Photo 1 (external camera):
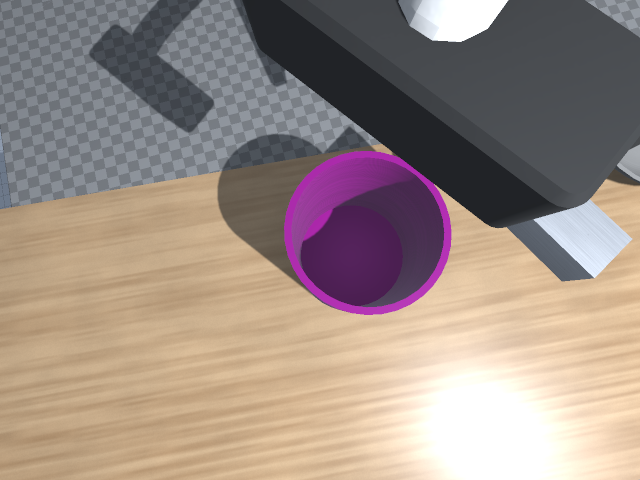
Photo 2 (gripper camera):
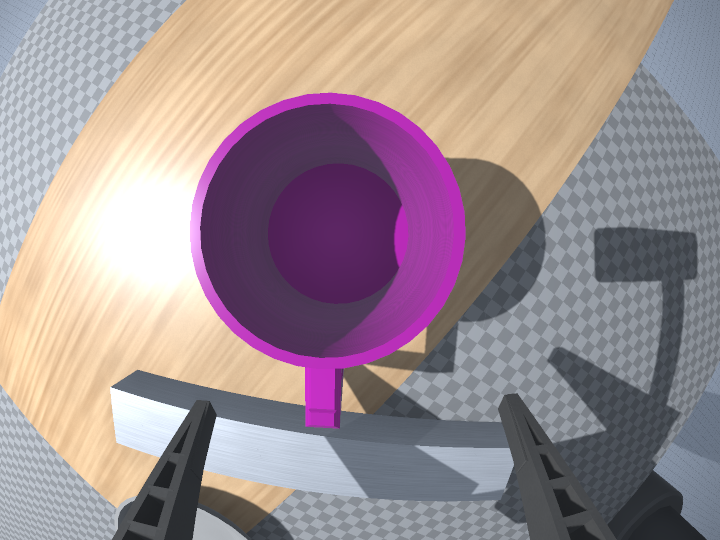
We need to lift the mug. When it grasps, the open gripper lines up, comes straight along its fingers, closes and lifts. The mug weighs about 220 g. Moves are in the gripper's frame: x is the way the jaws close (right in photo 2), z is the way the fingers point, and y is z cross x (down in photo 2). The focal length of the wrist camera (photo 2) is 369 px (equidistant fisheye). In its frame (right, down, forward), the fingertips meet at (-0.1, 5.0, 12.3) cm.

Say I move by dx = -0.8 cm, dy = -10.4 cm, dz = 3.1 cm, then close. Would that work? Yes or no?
No

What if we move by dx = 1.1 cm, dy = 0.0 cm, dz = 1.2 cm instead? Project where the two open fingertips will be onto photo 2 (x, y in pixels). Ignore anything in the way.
(246, 384) and (517, 374)

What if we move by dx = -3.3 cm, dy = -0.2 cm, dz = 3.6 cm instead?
(166, 335) and (403, 336)

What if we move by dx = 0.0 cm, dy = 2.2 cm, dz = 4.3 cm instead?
(247, 361) and (465, 357)

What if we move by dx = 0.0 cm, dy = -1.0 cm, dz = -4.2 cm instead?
(175, 502) and (543, 494)
